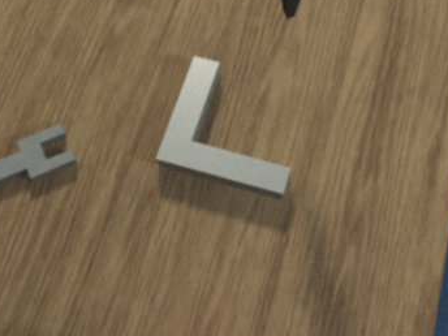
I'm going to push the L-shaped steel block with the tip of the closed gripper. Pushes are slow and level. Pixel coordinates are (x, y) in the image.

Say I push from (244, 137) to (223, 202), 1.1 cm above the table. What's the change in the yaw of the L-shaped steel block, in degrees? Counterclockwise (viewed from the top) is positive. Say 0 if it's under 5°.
-34

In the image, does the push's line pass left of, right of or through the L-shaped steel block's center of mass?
Right of it

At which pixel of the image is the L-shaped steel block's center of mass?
(210, 139)

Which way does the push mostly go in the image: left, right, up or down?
down
